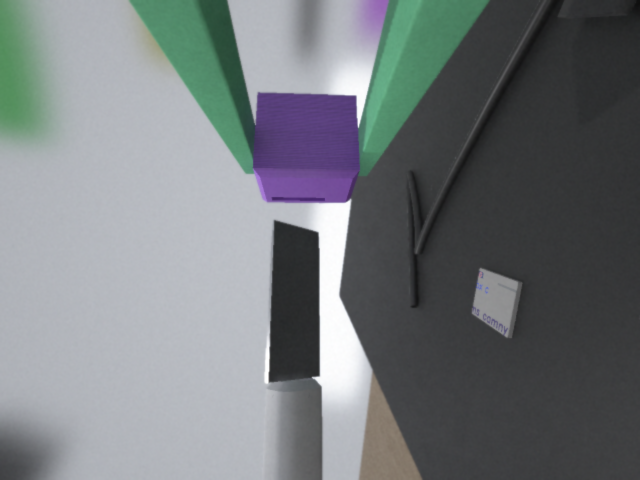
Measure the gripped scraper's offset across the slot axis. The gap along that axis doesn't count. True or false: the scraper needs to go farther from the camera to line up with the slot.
True

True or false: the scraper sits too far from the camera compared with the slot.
False

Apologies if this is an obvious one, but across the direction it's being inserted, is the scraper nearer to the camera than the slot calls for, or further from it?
nearer

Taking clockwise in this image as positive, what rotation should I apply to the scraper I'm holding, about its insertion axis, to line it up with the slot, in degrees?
-39°

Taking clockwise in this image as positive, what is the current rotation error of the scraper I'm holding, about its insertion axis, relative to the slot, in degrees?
+39°
